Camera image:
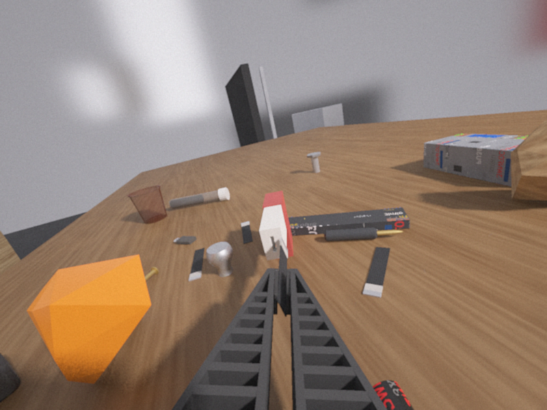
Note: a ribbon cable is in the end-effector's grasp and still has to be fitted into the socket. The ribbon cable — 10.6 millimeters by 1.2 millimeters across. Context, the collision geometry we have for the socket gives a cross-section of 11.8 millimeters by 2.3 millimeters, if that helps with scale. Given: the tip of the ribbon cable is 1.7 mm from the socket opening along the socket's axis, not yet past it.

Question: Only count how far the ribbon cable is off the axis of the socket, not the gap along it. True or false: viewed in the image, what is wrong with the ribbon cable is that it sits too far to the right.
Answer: True
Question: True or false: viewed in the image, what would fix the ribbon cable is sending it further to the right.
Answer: False
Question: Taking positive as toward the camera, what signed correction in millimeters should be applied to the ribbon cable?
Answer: -2 mm
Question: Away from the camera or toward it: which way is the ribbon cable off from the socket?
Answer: toward
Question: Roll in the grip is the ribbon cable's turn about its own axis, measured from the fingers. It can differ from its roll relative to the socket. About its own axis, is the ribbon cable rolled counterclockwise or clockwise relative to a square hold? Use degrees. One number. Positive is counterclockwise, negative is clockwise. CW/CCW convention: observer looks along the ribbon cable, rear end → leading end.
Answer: 22.3
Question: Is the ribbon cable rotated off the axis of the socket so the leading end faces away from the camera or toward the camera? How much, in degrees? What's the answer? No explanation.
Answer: Away, 0.2°
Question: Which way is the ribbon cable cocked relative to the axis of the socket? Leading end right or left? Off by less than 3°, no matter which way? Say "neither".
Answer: neither
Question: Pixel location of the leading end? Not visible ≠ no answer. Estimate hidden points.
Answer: (284, 243)
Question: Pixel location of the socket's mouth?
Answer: (273, 244)
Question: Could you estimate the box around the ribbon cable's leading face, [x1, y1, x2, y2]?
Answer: [280, 237, 287, 250]
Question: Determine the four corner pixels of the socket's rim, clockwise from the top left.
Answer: (269, 237), (273, 236), (276, 251), (273, 251)
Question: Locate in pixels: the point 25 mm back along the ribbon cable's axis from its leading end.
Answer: (283, 265)
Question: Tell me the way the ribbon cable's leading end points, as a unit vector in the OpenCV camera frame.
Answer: [0.06, -0.35, 0.94]
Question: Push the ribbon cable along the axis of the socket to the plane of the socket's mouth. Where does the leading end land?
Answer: (284, 242)
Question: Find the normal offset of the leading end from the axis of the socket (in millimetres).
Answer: 8 mm
